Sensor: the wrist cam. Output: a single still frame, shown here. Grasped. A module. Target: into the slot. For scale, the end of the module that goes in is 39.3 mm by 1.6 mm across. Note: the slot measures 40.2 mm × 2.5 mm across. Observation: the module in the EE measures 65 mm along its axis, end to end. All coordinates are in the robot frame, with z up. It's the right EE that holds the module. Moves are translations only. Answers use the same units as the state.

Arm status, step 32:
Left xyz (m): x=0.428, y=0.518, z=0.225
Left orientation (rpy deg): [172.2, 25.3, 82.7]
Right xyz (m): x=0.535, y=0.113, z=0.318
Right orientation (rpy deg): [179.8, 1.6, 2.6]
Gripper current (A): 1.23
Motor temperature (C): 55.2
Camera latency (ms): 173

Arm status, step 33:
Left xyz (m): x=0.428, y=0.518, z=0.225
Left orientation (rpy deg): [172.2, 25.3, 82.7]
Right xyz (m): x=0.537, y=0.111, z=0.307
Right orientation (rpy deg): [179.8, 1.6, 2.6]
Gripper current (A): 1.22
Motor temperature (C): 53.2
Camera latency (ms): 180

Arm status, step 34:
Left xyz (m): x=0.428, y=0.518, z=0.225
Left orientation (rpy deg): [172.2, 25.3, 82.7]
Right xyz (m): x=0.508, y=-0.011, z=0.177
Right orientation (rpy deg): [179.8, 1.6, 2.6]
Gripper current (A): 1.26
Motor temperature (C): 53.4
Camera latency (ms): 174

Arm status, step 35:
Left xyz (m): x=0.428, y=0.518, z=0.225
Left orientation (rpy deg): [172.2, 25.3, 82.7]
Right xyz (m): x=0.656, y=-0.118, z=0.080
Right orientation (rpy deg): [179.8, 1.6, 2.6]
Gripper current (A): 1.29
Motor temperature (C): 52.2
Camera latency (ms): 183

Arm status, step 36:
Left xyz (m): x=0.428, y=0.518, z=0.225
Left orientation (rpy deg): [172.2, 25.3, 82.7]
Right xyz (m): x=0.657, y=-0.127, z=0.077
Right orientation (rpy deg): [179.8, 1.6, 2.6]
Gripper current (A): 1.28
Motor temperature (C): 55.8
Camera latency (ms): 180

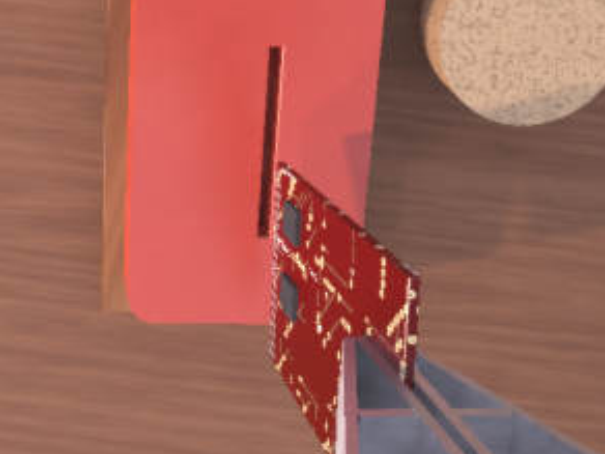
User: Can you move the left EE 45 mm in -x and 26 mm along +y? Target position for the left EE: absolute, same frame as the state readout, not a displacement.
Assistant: x=0.383, y=0.544, z=0.225
